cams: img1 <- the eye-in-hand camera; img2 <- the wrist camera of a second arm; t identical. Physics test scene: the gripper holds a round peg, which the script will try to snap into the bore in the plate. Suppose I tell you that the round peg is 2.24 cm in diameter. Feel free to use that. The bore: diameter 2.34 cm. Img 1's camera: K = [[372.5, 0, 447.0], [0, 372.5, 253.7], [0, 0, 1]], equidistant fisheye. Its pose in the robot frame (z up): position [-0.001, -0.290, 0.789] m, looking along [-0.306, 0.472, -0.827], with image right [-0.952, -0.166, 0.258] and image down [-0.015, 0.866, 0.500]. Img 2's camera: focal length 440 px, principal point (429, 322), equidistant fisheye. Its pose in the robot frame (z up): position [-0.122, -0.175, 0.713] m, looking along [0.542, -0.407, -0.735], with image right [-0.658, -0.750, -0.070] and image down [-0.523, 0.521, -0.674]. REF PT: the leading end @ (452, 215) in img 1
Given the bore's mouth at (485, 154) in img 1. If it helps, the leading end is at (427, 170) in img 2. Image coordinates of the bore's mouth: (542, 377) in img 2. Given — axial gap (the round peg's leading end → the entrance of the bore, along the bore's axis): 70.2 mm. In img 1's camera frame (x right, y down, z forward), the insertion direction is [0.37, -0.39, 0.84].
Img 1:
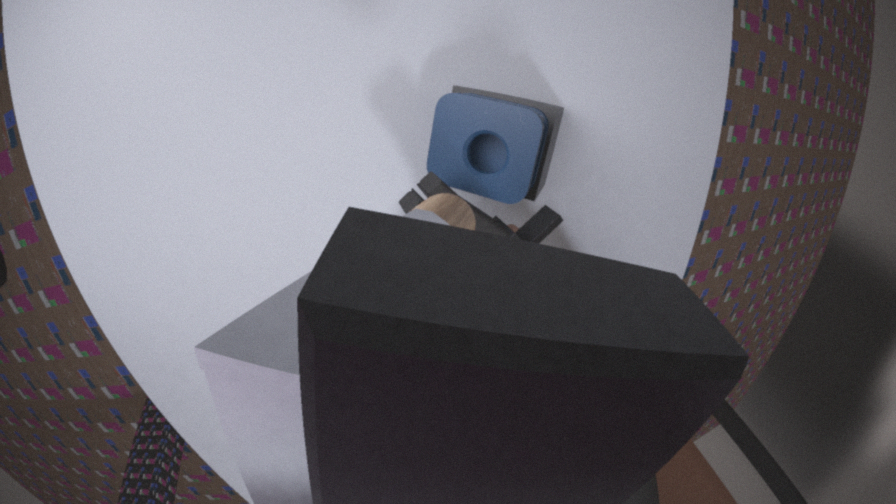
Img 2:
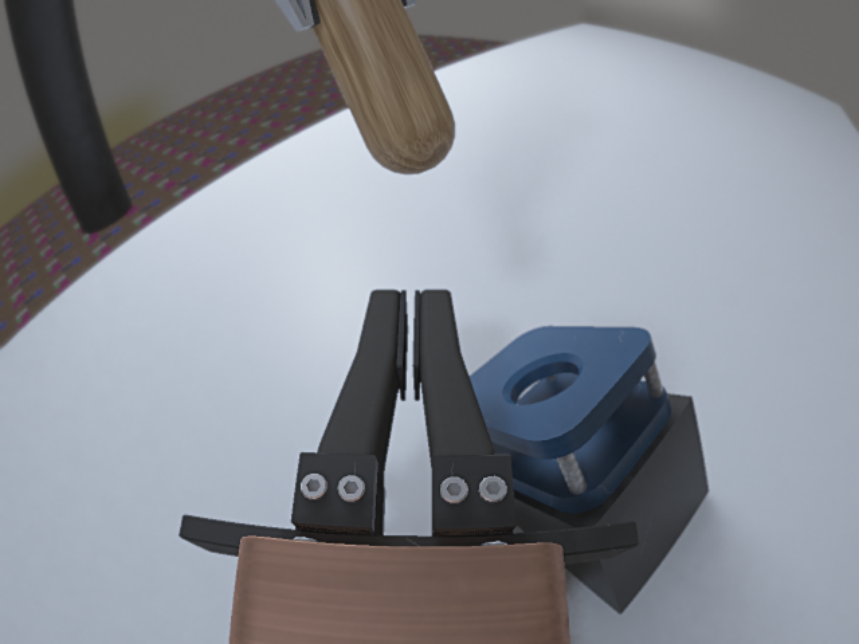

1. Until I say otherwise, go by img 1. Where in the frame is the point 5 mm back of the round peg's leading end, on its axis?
(449, 219)
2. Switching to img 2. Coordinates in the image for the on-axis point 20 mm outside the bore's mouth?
(517, 322)
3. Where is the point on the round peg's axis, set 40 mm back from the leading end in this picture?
(363, 28)
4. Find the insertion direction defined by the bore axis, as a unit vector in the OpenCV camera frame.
[0.46, 0.85, 0.25]
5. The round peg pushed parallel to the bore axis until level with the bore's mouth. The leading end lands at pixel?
(540, 404)
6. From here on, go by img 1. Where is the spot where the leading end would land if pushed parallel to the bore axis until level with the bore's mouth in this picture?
(498, 178)
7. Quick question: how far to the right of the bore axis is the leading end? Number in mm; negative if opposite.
7.9
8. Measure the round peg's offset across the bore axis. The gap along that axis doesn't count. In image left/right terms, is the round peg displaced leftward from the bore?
No
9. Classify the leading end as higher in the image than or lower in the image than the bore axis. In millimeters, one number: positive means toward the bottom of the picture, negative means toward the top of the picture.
13.0
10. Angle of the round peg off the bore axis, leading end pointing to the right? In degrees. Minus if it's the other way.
-5
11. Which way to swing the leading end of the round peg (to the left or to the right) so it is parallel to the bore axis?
right
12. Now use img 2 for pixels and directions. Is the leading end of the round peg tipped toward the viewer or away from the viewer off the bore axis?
away
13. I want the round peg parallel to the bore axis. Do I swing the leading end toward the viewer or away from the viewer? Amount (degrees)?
toward, 3°
